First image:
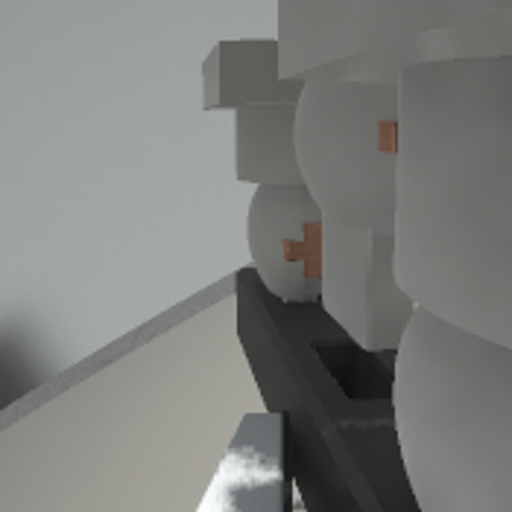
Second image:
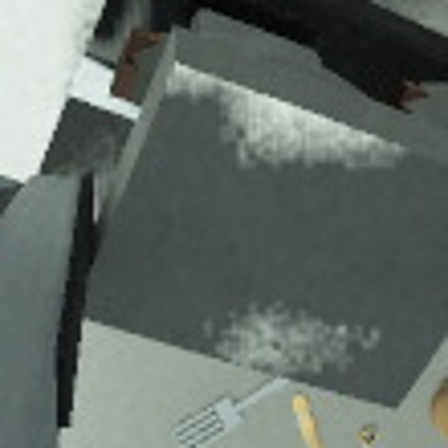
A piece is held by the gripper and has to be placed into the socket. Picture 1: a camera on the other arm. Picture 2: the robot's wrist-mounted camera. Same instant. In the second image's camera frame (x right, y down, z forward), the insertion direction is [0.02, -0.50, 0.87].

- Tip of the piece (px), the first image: (363, 325)
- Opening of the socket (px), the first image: (354, 365)
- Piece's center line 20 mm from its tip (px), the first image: (365, 221)
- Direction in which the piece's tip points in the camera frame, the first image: [0.02, 0.90, 0.44]
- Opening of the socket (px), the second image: (248, 26)
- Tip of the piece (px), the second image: (251, 46)
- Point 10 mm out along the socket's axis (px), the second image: (251, 41)
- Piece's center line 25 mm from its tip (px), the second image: (262, 89)
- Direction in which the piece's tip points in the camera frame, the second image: [0.02, -0.49, 0.87]
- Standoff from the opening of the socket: 7.8 mm
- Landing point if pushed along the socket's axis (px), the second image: (248, 34)
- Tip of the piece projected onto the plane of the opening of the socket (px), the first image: (361, 363)
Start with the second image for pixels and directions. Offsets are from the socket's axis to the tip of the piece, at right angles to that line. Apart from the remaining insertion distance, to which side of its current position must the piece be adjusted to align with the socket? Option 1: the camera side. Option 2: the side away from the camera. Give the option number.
1
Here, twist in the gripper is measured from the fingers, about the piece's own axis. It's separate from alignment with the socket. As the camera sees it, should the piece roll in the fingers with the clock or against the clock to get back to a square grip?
against the clock
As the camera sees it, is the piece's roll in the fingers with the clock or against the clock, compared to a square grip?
with the clock
